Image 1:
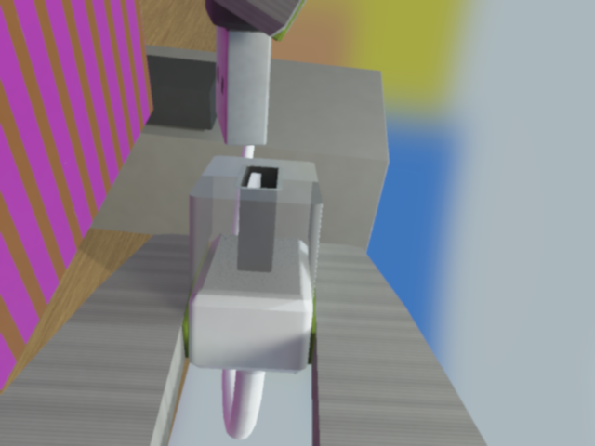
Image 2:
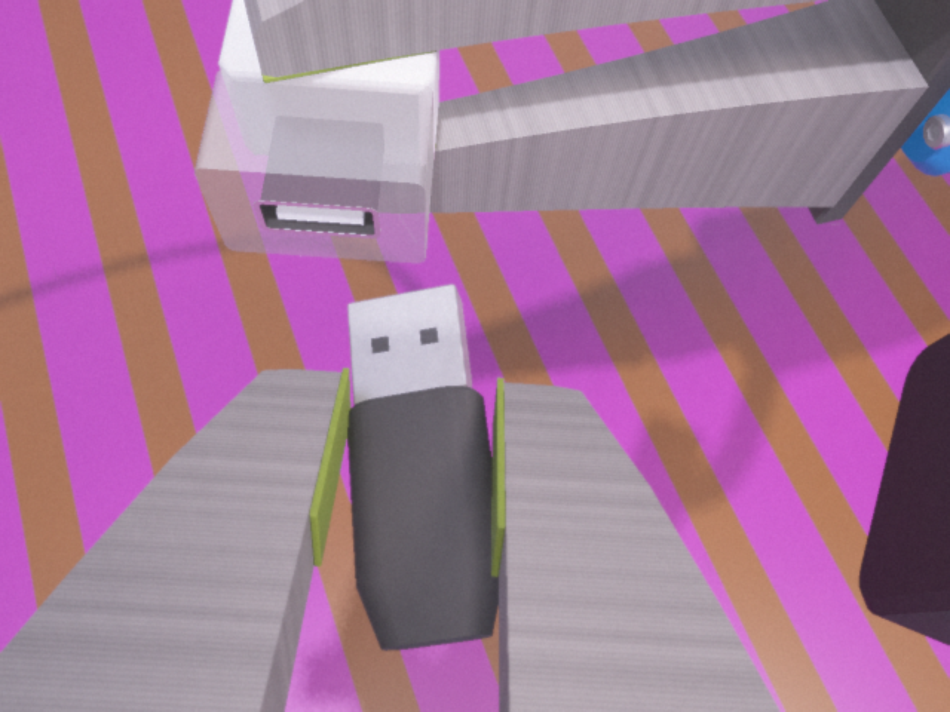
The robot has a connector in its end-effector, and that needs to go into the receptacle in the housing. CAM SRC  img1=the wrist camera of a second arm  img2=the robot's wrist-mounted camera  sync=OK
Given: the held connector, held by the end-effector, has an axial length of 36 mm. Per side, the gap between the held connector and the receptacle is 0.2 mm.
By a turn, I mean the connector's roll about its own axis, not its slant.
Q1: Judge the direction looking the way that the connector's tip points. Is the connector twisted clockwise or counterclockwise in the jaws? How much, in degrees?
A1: Counterclockwise, 13°
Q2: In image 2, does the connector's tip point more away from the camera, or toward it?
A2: Away
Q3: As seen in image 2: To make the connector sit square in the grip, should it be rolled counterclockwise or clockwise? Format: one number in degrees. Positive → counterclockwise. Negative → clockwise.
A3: -13
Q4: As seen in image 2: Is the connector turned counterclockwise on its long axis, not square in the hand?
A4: Yes
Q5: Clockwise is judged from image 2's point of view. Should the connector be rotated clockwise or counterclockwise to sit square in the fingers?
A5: Clockwise
